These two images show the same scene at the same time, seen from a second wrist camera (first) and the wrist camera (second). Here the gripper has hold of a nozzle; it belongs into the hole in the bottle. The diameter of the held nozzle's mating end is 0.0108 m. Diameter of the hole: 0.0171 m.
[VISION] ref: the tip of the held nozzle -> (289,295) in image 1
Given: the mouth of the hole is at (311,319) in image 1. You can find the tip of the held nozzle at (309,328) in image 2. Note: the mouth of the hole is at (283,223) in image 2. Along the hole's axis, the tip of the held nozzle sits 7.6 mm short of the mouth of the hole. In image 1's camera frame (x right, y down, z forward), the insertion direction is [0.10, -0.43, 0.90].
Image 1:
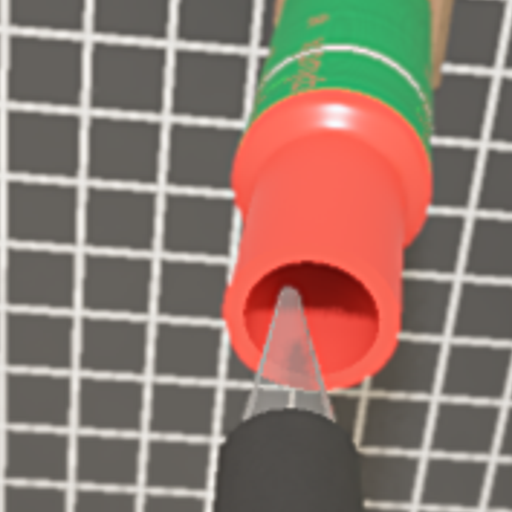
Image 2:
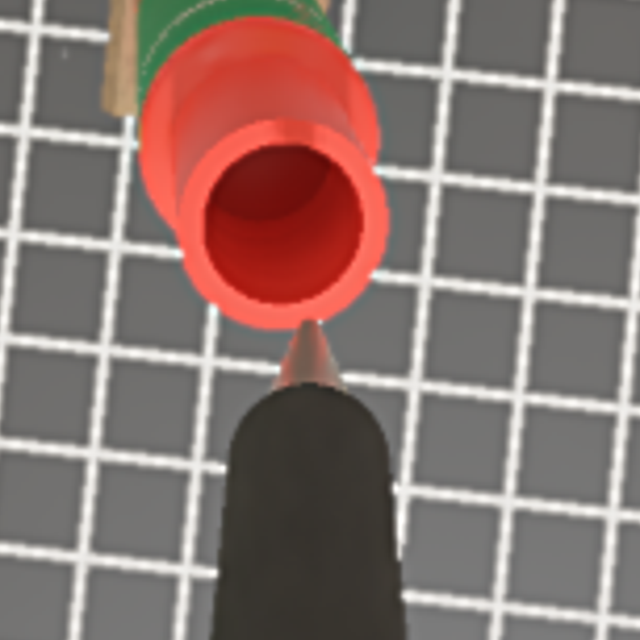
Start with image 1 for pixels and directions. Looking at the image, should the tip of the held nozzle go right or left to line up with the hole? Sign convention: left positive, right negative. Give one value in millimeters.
-3.1
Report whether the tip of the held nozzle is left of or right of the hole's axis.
left
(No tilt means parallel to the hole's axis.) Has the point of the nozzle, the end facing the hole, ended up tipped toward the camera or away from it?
Away from it
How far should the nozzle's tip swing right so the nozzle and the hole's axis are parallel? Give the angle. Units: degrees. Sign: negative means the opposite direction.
6
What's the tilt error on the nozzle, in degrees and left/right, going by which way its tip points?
6° left
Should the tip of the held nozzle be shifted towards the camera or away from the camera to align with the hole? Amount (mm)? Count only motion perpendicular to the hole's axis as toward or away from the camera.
away, 8.0 mm
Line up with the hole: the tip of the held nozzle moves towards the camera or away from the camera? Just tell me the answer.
away
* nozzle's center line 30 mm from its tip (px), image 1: (288,464)
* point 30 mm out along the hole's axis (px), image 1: (286,483)
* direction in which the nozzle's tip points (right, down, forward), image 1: [0.00, -0.41, 0.91]
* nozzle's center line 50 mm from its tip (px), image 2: (309,583)
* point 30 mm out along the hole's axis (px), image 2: (312,324)
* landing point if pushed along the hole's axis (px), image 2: (301,302)
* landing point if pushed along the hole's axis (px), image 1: (295,261)
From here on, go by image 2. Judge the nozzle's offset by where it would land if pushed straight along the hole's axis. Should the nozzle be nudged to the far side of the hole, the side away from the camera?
No
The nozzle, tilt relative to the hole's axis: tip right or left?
right
